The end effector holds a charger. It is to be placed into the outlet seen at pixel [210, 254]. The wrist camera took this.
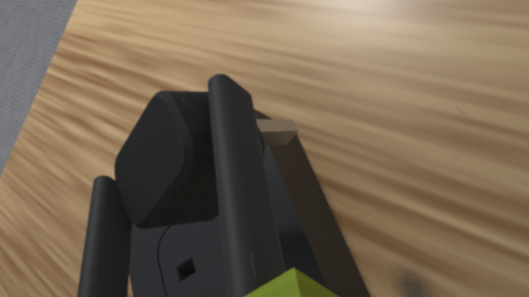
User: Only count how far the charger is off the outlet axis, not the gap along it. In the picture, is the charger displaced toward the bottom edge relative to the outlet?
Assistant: No
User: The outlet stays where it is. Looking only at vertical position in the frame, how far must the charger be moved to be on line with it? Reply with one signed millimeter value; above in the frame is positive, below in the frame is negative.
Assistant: -33.4 mm
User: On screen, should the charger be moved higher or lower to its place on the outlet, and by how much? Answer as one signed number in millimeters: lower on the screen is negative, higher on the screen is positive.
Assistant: -33.4 mm
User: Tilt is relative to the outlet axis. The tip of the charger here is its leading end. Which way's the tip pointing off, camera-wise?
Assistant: Toward the camera.
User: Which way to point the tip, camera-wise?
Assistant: Away from the camera.
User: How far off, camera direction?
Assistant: 13.8 mm too close to the camera.
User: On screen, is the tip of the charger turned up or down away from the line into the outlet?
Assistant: up
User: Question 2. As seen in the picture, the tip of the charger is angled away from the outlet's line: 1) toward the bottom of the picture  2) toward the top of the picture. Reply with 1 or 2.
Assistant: 2
